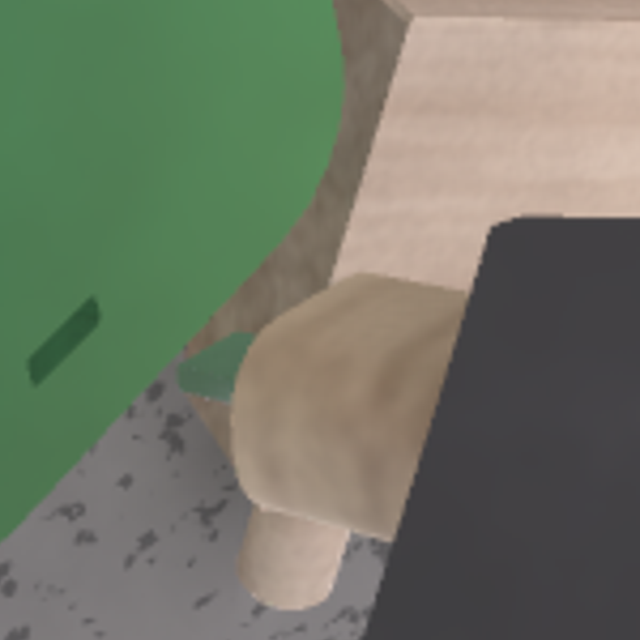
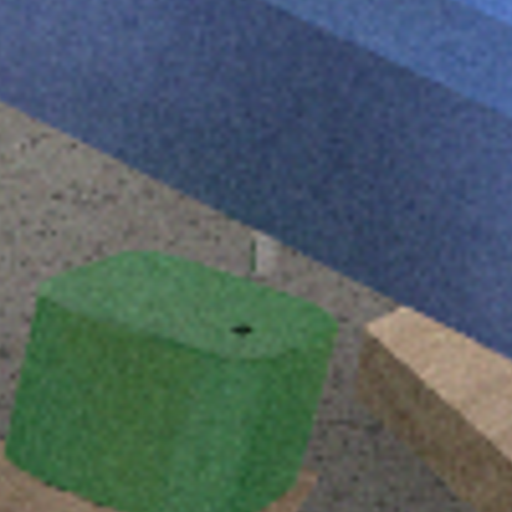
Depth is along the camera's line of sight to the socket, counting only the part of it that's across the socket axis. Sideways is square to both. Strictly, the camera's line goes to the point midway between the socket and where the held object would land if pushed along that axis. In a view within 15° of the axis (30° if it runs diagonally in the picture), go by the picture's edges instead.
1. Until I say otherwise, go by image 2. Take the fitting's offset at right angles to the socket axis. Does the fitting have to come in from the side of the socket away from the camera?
Yes
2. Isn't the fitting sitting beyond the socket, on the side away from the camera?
Yes
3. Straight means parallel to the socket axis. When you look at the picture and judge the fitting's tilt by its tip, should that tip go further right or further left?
The tip should go further left.
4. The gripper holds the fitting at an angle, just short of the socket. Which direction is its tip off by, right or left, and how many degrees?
Right, 8 degrees
